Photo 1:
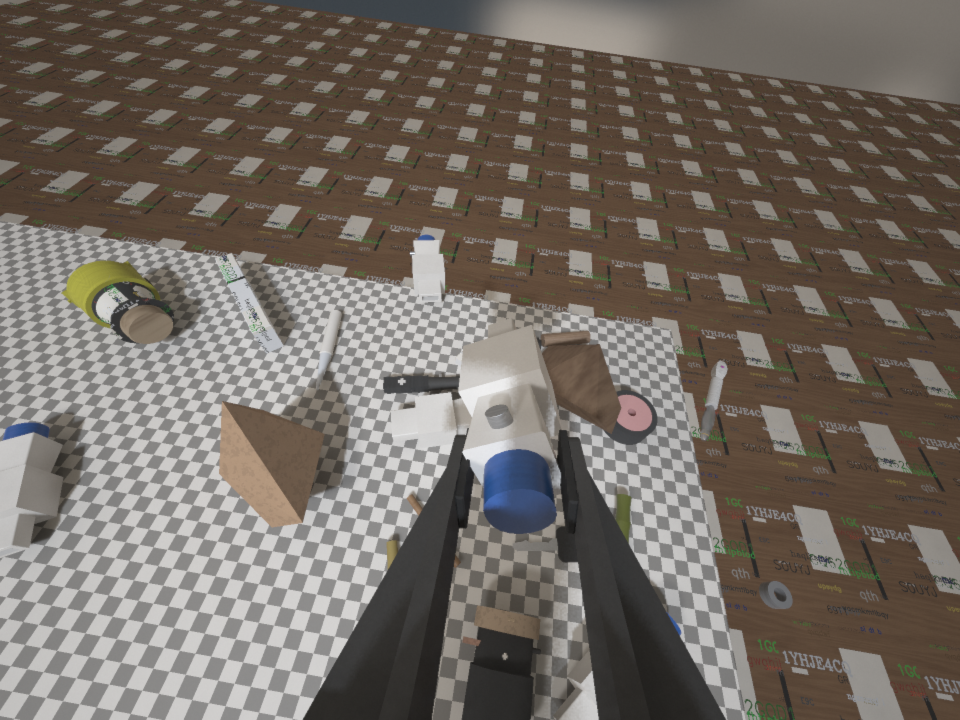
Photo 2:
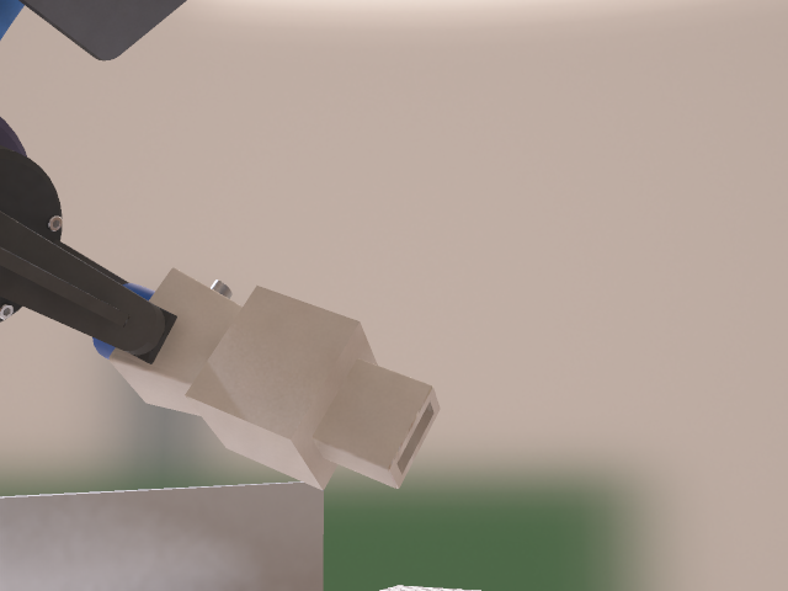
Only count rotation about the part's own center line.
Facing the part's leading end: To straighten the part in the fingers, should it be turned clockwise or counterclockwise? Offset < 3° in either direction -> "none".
counterclockwise

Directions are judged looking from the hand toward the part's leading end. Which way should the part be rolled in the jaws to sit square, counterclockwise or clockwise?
clockwise

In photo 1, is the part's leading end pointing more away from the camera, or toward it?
away
